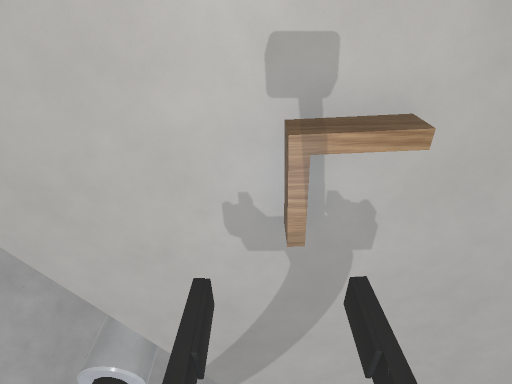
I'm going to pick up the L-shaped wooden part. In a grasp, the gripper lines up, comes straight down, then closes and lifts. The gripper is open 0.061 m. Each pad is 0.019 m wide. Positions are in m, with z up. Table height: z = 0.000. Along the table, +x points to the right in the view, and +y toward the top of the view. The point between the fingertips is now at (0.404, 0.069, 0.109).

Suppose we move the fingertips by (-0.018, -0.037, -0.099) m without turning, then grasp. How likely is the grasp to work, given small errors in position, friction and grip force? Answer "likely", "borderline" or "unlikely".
unlikely

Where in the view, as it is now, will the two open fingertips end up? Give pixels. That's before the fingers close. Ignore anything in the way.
(211, 219) and (284, 218)
